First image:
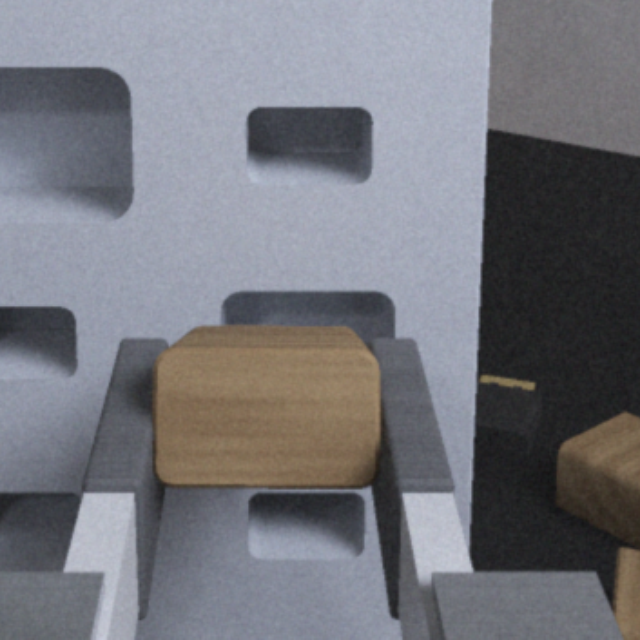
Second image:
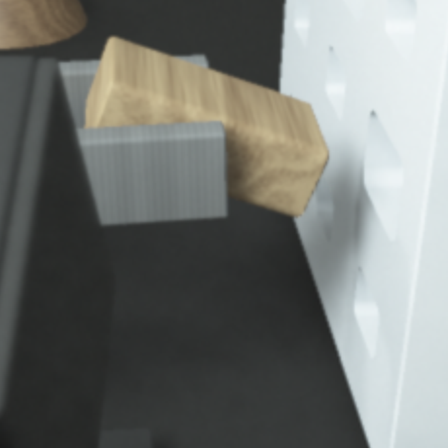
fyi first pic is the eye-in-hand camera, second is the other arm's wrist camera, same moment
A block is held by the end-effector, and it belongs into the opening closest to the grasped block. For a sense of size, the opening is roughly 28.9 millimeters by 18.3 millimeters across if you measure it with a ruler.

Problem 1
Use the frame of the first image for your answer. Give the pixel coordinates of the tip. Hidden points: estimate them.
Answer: [272, 378]
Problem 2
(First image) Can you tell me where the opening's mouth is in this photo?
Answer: [307, 343]
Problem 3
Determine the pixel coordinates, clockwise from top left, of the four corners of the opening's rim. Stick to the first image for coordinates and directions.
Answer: [220, 290], [396, 290], [393, 394], [221, 394]
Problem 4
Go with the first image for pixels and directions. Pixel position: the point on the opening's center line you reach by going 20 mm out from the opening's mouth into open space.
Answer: [312, 397]
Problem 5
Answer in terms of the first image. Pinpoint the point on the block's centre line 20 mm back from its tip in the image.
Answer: [269, 393]
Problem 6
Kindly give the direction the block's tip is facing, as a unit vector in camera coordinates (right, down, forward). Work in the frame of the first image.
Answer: [0.02, 0.11, 0.99]
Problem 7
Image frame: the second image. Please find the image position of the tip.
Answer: [305, 159]
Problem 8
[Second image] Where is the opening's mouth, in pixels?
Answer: [382, 173]
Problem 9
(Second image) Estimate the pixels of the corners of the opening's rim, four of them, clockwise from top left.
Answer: [370, 104], [404, 165], [394, 249], [362, 181]
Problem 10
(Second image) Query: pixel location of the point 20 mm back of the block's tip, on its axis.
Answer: [215, 130]
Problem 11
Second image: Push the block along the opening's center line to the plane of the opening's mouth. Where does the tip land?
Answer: [375, 158]
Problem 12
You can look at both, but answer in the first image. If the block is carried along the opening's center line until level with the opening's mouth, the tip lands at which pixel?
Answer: [272, 339]
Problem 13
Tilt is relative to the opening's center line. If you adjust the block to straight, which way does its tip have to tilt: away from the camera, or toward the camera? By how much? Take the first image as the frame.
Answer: Toward the camera, 19 degrees
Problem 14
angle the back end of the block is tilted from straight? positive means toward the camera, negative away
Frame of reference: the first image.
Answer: +19°
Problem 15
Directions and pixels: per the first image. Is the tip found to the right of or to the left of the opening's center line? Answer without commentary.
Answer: Left
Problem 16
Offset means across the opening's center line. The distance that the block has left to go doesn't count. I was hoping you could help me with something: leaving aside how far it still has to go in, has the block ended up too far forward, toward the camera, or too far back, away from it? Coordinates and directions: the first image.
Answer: forward
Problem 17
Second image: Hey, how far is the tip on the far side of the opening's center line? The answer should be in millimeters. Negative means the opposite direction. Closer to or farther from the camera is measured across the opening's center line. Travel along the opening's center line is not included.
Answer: +5
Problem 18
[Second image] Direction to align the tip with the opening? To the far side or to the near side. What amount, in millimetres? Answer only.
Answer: 5 mm to the near side
